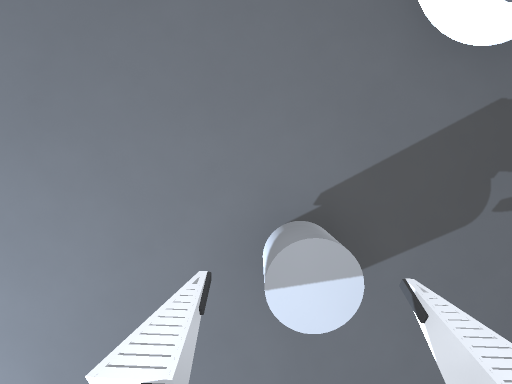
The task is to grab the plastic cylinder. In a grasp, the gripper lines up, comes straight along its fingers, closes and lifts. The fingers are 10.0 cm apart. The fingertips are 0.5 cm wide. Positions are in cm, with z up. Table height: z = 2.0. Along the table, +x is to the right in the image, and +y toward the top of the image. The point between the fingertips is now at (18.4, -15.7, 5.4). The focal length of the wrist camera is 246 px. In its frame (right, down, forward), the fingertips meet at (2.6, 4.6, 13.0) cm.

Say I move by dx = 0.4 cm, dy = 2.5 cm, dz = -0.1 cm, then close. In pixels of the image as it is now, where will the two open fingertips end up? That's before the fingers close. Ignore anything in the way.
(218, 228) and (409, 235)

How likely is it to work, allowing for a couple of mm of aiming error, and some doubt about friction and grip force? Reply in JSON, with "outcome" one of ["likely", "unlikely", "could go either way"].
{"outcome": "unlikely"}
